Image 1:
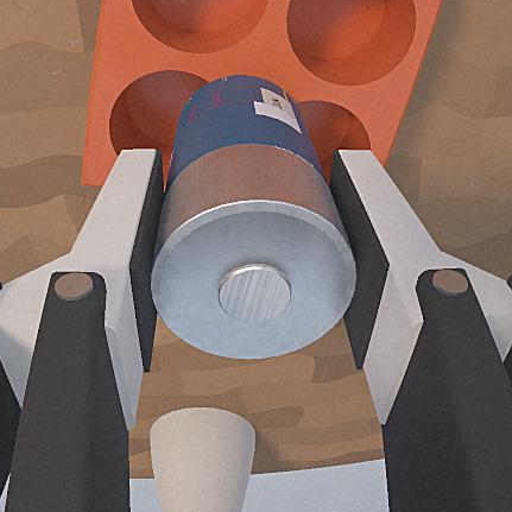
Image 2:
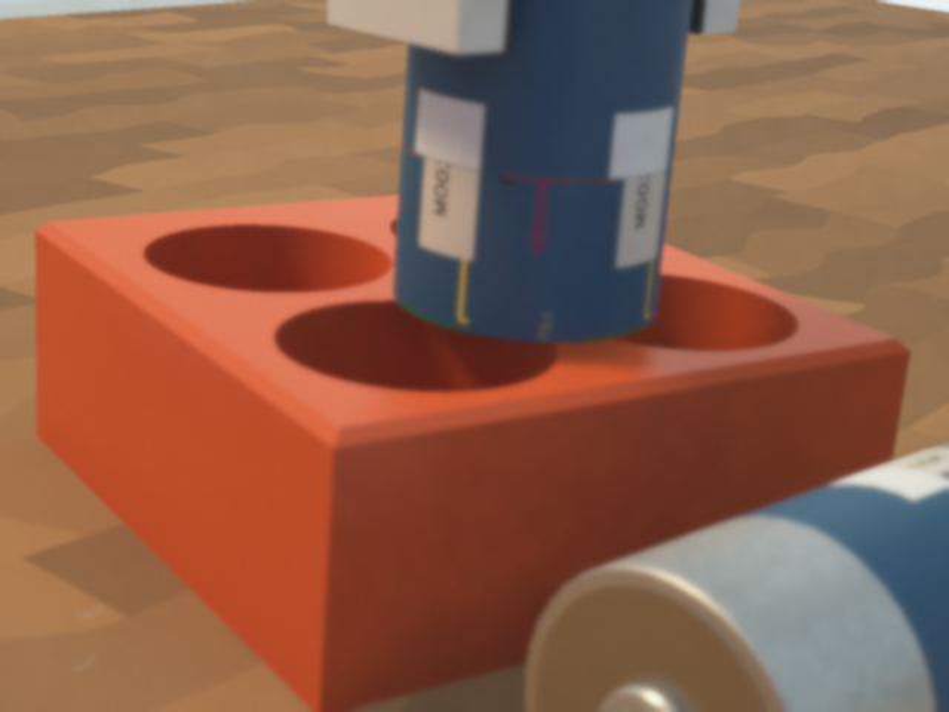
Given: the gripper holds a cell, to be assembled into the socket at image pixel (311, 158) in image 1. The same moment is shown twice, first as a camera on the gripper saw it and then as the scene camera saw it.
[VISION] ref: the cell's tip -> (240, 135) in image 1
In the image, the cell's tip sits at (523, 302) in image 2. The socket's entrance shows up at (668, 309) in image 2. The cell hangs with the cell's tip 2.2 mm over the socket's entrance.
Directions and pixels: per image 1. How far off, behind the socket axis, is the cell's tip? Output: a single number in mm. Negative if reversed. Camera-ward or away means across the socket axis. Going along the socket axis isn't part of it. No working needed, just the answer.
-12.6
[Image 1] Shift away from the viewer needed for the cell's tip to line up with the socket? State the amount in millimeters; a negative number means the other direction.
12.6
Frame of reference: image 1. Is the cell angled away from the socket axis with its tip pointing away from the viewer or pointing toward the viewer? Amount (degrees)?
0°
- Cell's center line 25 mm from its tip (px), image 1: (244, 181)
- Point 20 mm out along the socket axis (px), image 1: (325, 195)
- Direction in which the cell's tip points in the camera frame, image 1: [0.00, -0.51, 0.86]
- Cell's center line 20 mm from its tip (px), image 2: (537, 144)
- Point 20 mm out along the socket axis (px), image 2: (686, 158)
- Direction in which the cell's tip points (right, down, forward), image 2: [-0.07, 0.94, 0.32]
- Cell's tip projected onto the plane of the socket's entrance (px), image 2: (522, 318)
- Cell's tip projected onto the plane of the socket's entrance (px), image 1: (240, 131)
